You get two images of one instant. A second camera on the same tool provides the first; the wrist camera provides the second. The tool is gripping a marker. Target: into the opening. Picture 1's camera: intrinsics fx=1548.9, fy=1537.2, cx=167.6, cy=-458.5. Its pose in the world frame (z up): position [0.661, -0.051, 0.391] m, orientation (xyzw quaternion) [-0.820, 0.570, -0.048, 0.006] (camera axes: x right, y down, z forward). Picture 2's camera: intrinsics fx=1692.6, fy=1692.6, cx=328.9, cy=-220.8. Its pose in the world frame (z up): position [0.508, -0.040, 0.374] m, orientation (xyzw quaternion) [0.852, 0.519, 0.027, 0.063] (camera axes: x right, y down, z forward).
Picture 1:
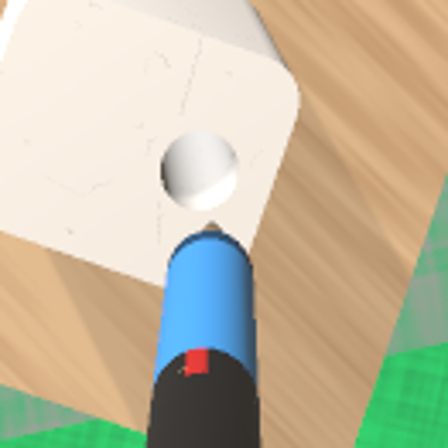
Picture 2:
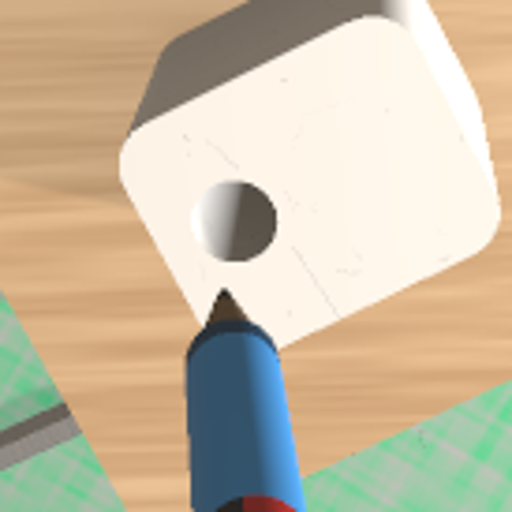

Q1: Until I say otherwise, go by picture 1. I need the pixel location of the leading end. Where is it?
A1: (212, 225)
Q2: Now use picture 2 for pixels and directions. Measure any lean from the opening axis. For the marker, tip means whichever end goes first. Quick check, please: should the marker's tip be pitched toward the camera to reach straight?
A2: Yes
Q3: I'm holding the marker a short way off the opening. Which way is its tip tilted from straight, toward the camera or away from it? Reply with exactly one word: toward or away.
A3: away
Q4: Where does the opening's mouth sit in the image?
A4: (234, 221)
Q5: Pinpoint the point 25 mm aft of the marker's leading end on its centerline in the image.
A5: (233, 375)
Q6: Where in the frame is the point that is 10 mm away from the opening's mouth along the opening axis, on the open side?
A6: (229, 249)
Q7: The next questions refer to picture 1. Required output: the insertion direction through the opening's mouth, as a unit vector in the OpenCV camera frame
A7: [-0.07, 0.06, 1.00]
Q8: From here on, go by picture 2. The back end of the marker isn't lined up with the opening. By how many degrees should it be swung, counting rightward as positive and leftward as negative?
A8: -7°
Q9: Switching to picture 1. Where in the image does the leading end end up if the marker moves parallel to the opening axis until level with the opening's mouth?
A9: (197, 169)
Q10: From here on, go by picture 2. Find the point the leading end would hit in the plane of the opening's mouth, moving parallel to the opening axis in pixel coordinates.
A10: (237, 220)
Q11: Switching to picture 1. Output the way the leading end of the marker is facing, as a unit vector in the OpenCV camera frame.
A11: [0.04, 0.14, 0.99]
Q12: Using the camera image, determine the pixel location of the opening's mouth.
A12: (199, 170)
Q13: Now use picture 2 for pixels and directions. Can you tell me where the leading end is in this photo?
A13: (223, 292)
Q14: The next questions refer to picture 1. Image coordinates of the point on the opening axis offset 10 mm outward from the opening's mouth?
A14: (205, 191)
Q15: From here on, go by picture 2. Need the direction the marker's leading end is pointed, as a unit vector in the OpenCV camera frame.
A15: [-0.11, -0.10, 0.99]
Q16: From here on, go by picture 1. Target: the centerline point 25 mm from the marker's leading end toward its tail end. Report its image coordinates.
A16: (209, 282)
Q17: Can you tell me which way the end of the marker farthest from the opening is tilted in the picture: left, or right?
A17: Left
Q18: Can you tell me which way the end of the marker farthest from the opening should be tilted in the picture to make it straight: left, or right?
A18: Right
